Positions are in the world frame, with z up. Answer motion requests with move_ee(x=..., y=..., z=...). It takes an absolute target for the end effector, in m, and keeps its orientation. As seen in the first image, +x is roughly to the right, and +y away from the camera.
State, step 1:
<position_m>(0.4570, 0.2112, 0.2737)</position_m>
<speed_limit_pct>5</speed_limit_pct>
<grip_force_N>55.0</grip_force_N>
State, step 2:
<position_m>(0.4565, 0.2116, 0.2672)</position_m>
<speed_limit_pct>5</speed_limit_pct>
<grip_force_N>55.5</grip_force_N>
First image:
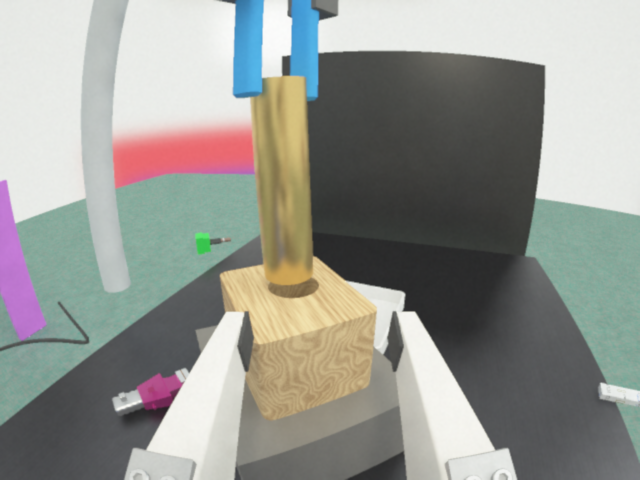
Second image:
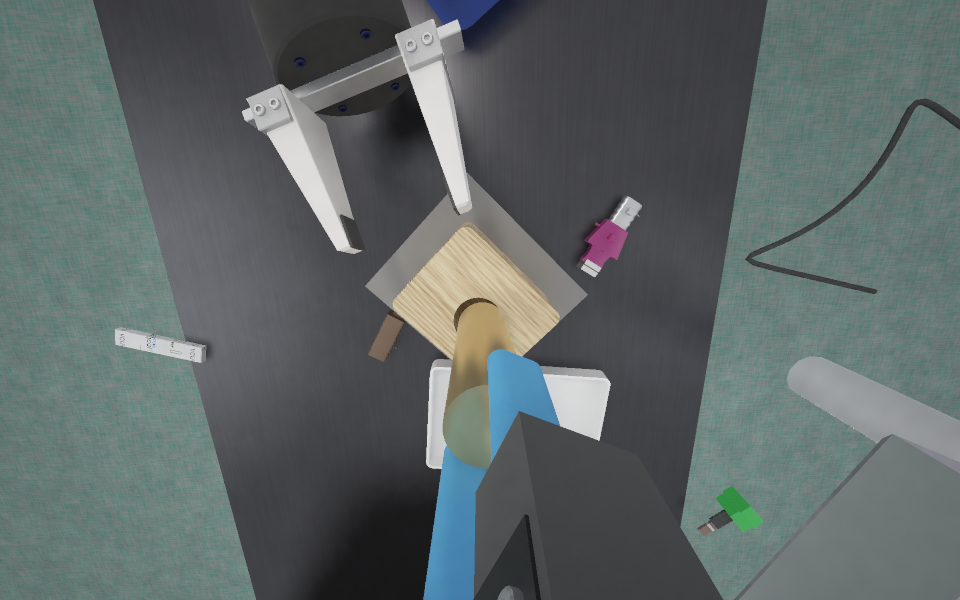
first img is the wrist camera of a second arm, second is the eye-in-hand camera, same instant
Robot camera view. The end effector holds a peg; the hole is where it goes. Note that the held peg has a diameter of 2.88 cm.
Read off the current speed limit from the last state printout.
5%
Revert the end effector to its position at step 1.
move_ee(x=0.4570, y=0.2112, z=0.2737)
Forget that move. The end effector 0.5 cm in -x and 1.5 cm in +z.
move_ee(x=0.4515, y=0.2116, z=0.2822)
